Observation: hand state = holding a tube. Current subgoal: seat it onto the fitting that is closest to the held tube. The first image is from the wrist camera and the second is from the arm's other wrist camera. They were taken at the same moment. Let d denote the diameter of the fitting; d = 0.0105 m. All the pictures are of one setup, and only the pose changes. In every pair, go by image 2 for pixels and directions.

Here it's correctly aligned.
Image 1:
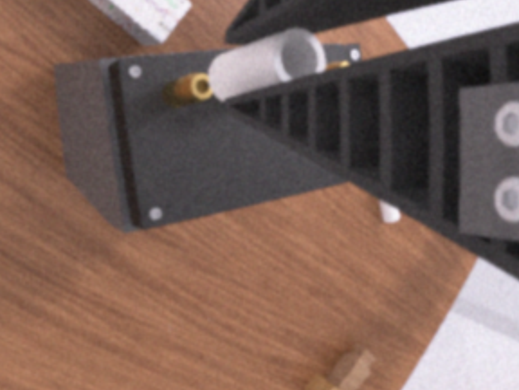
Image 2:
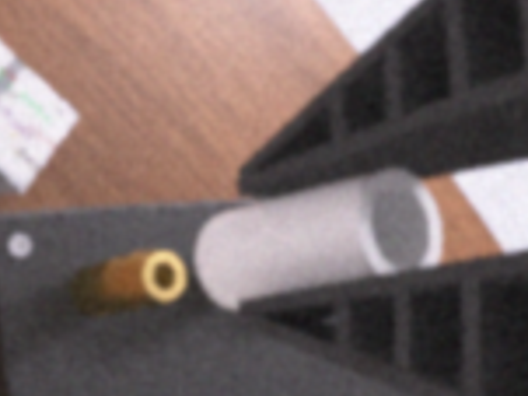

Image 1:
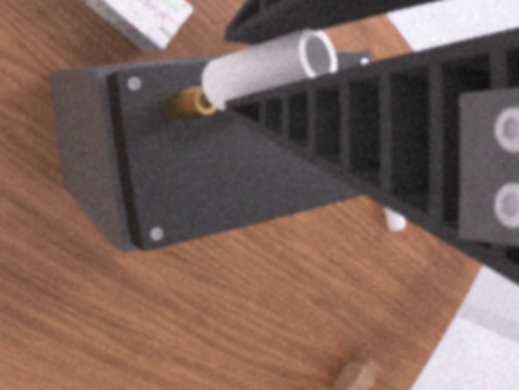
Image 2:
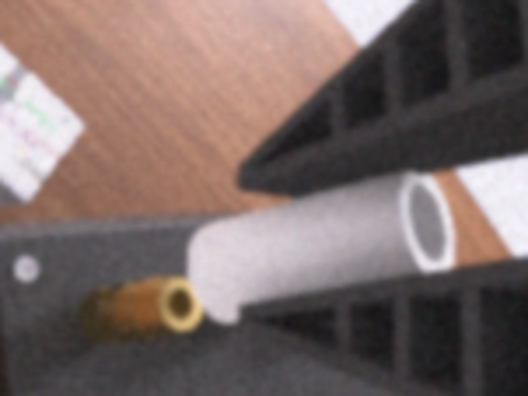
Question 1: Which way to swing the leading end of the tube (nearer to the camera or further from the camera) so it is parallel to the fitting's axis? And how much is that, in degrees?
17° further

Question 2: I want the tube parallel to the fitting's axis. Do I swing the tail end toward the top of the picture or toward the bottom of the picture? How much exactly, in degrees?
3° down
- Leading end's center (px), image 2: [218, 273]
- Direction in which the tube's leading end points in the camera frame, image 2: [-0.71, 0.11, 0.70]

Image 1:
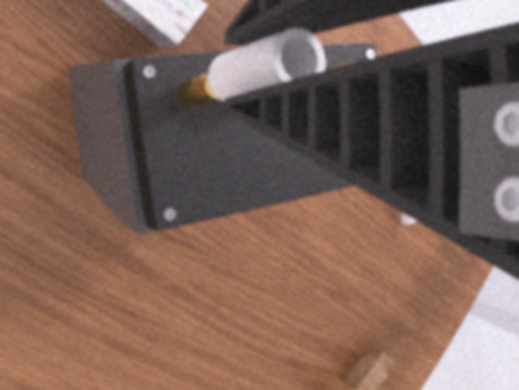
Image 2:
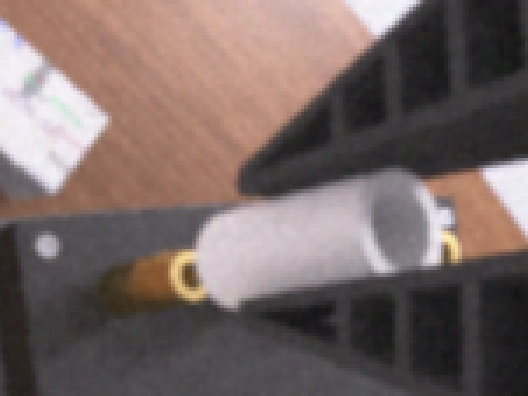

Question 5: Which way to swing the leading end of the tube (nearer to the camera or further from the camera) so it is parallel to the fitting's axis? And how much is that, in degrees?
2° further

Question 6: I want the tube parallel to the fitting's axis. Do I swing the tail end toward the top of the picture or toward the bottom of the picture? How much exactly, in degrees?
1° up
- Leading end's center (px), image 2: [235, 260]
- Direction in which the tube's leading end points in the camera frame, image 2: [-0.49, 0.00, 0.87]

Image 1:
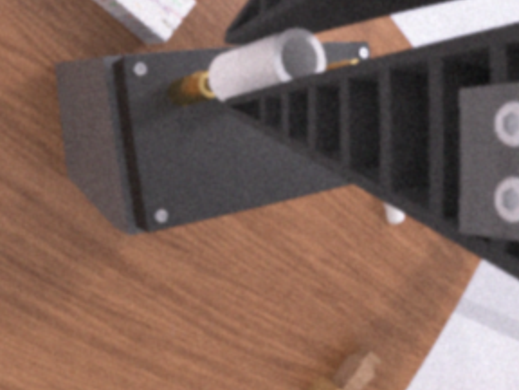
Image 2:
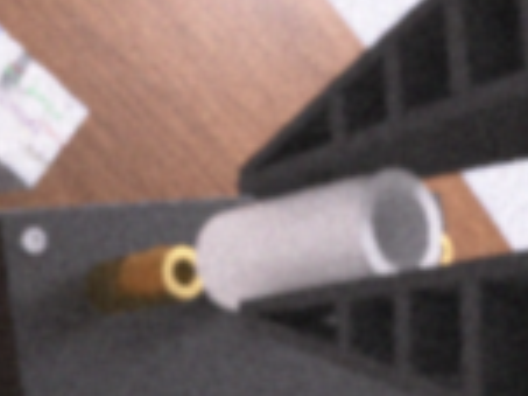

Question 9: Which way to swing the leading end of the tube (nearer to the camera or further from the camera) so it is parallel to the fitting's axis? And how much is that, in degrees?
0°

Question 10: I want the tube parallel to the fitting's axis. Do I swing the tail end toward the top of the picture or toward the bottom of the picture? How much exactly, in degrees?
0°
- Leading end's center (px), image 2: [235, 260]
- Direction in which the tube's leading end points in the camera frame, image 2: [-0.49, 0.00, 0.87]

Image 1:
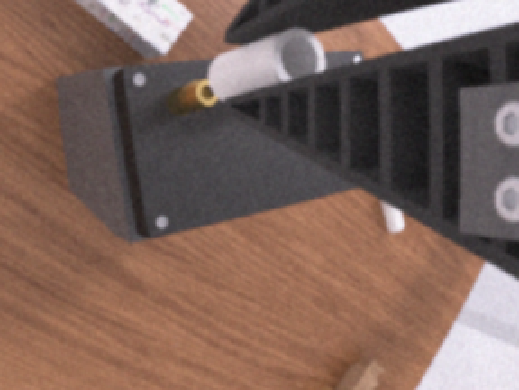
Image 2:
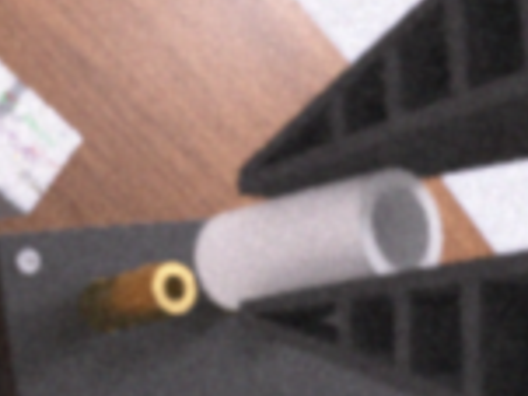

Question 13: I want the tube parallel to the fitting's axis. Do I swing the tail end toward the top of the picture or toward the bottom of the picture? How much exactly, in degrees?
2° up
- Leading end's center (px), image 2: [235, 260]
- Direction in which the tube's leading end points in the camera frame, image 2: [-0.49, 0.00, 0.87]

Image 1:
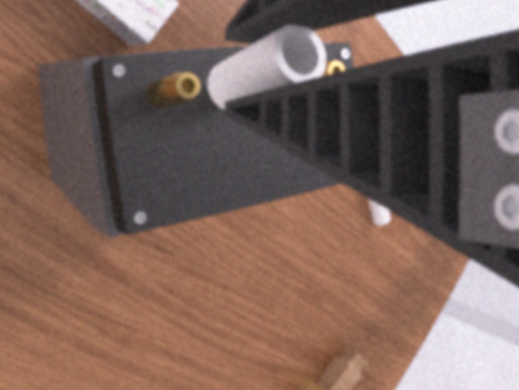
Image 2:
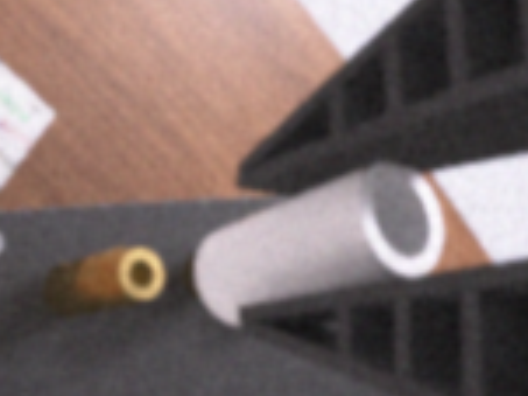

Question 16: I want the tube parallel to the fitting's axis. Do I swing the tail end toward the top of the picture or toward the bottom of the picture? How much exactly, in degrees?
6° down
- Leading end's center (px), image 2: [234, 277]
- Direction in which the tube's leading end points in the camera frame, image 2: [-0.50, 0.11, 0.86]
